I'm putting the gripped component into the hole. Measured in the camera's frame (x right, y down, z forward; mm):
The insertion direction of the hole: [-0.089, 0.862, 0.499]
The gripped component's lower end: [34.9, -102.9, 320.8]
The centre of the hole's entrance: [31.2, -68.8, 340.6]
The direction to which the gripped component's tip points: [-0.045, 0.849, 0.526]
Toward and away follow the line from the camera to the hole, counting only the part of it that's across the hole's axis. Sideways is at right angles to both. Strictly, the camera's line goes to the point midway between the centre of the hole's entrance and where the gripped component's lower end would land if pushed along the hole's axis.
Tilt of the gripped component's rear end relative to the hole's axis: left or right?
left

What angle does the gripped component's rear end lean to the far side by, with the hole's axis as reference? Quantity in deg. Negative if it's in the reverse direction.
-2

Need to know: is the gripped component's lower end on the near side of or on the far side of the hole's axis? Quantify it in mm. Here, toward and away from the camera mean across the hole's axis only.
near side, 0.1 mm

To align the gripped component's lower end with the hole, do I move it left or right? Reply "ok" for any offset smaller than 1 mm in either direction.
ok
